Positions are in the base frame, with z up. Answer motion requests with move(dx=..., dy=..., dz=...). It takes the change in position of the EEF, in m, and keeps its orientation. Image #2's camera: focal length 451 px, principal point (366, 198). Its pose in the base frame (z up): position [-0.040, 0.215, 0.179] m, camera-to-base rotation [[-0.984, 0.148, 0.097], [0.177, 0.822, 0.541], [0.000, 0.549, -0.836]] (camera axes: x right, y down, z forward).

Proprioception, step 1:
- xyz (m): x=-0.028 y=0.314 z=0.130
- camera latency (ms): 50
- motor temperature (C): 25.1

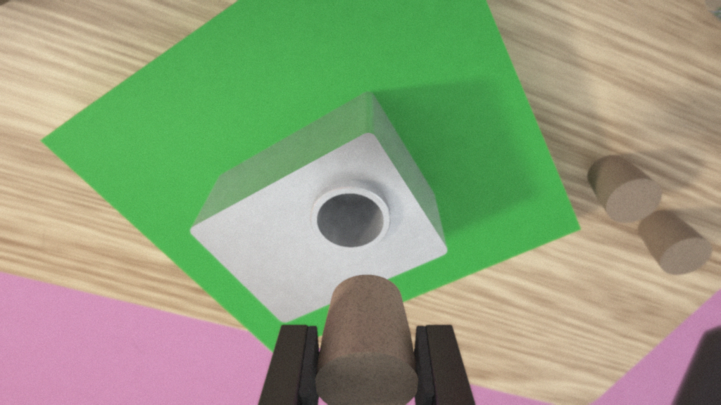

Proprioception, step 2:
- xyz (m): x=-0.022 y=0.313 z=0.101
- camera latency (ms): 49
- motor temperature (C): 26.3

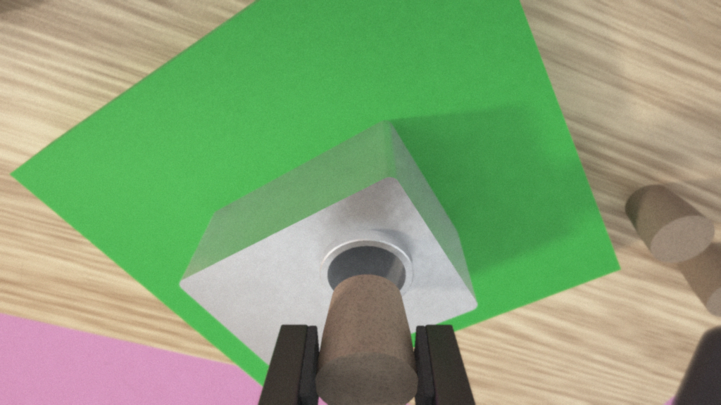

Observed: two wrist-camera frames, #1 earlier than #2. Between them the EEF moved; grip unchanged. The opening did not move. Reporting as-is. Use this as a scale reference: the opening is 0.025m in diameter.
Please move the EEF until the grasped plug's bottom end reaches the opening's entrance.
move(dx=0.000, dy=0.000, dz=-0.010)
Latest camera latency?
49 ms
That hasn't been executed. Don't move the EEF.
move(dx=0.000, dy=0.000, dz=0.000)
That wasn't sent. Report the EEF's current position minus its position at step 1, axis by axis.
x=0.006 y=-0.001 z=-0.029
